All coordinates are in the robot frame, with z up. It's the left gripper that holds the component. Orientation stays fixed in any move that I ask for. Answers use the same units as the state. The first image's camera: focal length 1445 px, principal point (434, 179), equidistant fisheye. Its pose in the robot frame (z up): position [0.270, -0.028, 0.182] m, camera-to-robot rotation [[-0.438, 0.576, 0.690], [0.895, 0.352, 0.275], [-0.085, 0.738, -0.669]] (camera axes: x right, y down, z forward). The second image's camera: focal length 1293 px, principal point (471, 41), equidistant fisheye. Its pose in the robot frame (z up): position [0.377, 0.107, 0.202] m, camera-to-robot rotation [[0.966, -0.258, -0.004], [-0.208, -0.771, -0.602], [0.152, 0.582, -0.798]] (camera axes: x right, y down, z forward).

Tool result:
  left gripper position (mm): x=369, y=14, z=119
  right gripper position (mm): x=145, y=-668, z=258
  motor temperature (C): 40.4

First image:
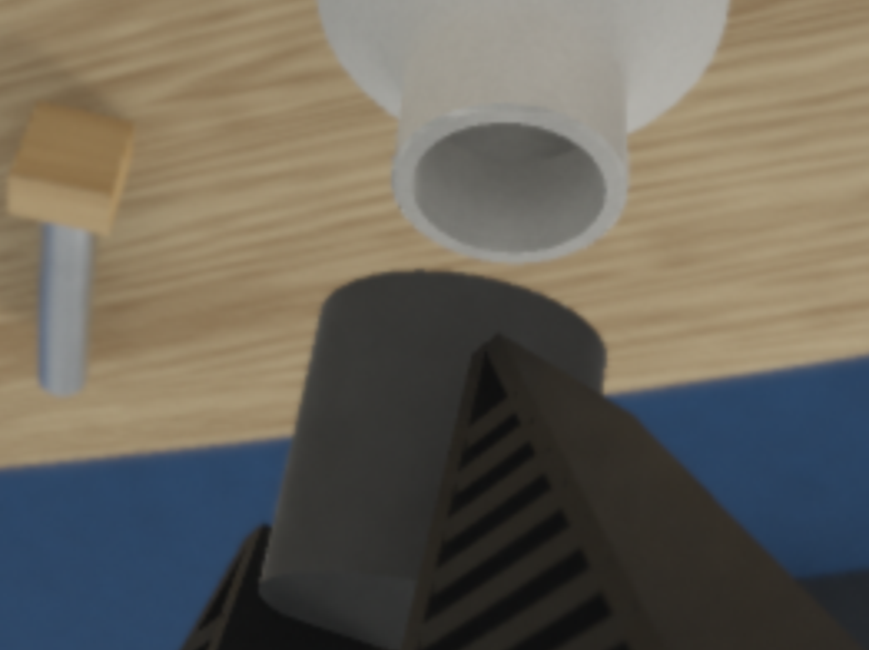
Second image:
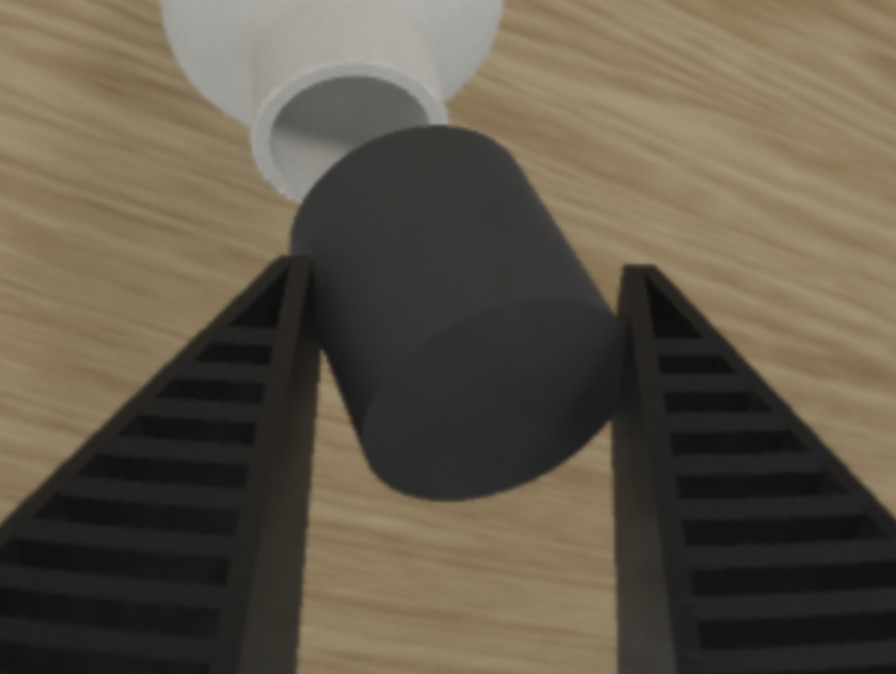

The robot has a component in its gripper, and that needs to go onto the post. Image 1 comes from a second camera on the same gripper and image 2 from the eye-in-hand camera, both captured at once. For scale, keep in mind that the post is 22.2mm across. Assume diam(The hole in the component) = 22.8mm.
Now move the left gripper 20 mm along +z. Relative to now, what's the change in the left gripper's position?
x=0, y=0, z=20
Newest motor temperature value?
40.4 C
